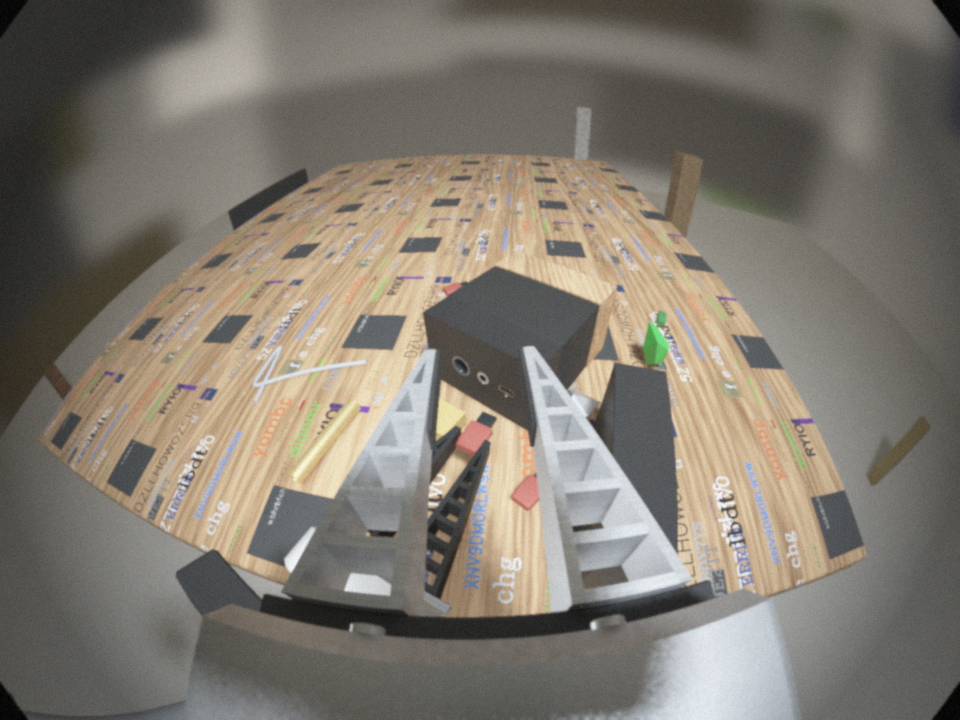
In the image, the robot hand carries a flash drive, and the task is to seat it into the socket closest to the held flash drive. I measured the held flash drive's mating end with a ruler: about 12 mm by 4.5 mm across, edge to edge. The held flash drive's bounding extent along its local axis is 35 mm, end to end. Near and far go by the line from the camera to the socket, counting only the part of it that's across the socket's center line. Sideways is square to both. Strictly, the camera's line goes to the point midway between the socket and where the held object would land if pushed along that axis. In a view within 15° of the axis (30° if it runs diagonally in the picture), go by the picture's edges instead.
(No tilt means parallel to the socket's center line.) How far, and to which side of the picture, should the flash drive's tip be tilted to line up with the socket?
9° to the right

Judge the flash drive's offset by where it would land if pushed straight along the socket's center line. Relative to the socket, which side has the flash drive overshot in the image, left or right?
Right

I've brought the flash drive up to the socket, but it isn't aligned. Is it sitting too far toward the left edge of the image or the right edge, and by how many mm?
The right edge, 4 mm

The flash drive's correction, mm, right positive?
-4 mm

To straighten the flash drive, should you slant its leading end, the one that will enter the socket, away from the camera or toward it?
toward

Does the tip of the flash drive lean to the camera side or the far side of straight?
It leans to the far side, by 5°.

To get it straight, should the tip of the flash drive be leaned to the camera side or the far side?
Lean it 5° to the camera side.
